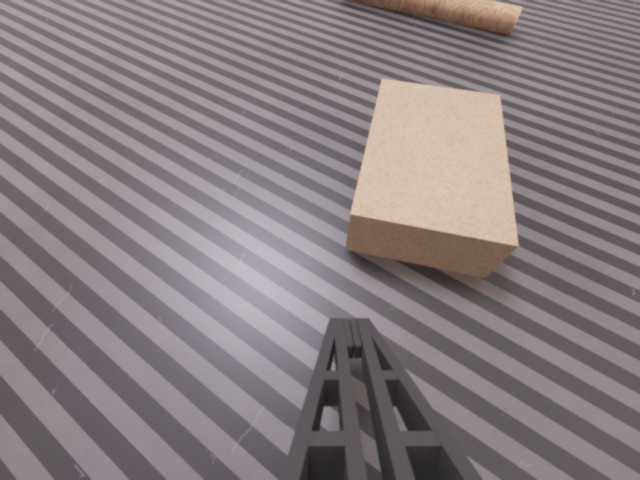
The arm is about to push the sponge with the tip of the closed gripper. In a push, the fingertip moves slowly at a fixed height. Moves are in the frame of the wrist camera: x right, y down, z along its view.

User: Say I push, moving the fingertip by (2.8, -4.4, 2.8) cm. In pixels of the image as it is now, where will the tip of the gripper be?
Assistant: (410, 199)

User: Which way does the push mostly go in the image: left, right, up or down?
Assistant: up

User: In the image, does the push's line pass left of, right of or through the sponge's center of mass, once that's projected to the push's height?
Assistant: Through it

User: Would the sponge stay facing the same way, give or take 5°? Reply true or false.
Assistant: true

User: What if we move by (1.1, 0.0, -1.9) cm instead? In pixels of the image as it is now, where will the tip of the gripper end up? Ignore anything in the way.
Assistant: (397, 344)

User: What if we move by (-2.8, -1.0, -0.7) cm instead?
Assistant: (257, 296)

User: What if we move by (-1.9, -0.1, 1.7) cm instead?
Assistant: (294, 309)

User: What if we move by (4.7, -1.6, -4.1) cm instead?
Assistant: (613, 301)

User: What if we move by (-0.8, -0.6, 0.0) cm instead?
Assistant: (323, 305)

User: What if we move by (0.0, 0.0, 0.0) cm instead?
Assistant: (349, 324)
